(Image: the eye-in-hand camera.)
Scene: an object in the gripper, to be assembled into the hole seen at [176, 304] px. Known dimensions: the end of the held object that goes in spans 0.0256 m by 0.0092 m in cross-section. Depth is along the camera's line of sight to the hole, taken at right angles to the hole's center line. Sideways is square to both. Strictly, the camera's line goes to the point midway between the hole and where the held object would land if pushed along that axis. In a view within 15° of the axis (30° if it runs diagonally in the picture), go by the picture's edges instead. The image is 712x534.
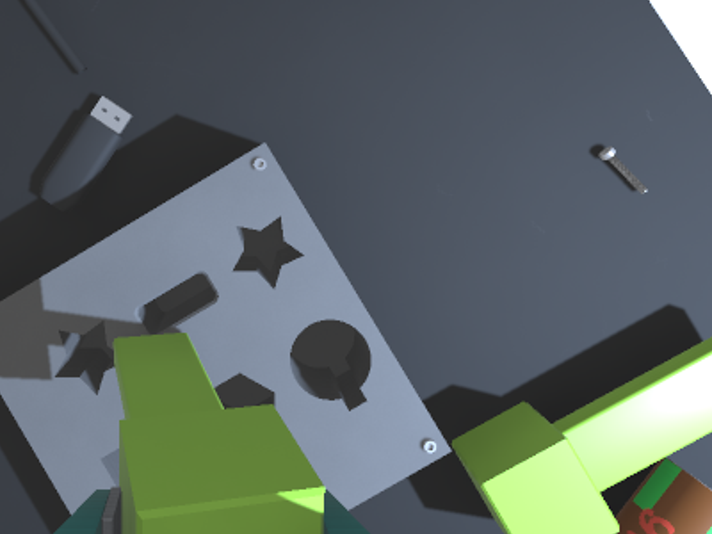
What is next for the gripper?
Swing the object's rear end 17.7° left, pivoting on its tip. Twist it 31.2° counterclockwise, as seen from its rear end. Shift the object 1 mm right and 16 mm towards the camera. Then guide it straight in.
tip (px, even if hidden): [151, 347]
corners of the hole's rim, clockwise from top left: [134, 310], [201, 270], [218, 298], [150, 338]
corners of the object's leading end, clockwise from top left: [115, 339], [185, 333], [185, 354], [115, 360]
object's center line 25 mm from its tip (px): [162, 380]
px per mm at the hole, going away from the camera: 2.9
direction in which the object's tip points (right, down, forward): [-0.22, -0.14, 0.97]
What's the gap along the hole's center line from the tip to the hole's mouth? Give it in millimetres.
Can't tell exactly from nearly end-on: probably 1 to 27 mm. A look from the side would help.
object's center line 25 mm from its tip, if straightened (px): [139, 369]
